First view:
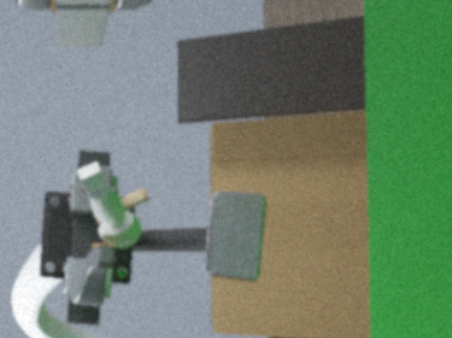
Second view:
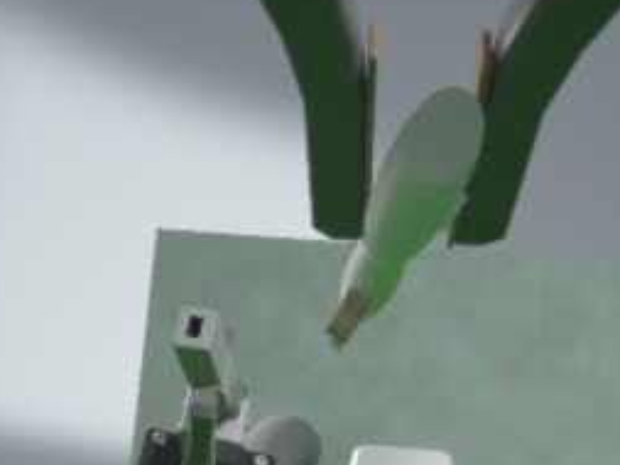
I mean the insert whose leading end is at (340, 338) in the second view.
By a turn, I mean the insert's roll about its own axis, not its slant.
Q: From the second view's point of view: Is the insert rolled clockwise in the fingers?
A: Yes
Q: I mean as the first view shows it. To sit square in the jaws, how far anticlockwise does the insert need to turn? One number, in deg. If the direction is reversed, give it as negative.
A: -28
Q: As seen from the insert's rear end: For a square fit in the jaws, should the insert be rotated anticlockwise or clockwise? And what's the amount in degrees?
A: Anticlockwise, 28°
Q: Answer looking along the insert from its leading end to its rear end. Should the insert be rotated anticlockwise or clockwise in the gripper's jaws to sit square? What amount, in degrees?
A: Clockwise, 28°
